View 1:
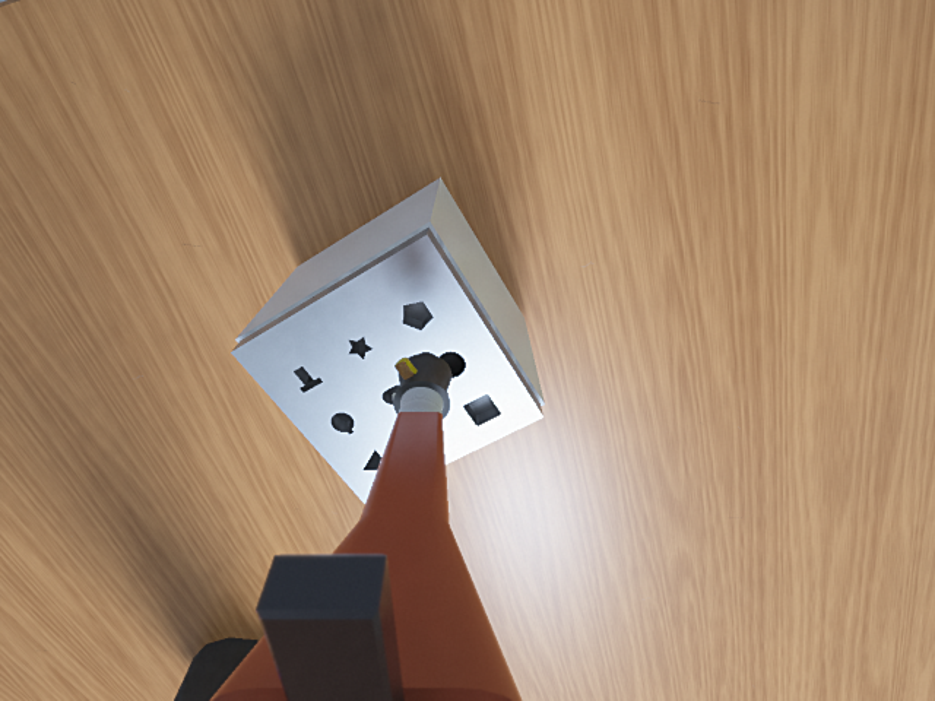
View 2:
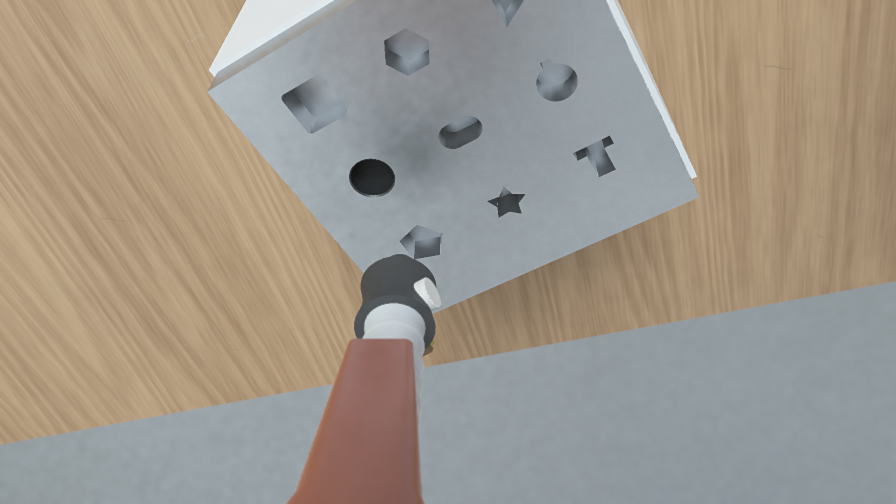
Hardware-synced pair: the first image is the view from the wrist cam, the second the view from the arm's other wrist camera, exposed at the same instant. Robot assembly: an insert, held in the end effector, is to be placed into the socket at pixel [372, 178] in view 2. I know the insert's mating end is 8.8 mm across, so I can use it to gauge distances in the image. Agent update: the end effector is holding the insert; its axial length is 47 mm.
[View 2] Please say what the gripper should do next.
Swing the insert's rear end 6 deg away from the camera, pivoting on its tip. Shift the insert 9 mm left and 10 mm toward the camera. Then slide it straight in.

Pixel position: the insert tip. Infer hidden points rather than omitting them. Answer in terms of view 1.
(426, 361)

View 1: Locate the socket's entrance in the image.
(450, 365)

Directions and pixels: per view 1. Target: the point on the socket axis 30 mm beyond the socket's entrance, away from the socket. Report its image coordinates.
(448, 411)

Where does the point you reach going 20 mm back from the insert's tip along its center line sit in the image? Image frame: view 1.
(422, 400)

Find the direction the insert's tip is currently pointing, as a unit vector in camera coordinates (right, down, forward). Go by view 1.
[0.00, -0.54, 0.84]

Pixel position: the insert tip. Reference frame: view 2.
(400, 268)

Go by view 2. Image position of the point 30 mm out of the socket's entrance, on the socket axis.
(360, 259)

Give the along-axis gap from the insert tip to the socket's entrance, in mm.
19 mm

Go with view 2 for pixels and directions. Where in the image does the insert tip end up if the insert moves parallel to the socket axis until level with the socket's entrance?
(404, 217)

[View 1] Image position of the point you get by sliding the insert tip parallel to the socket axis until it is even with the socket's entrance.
(430, 336)
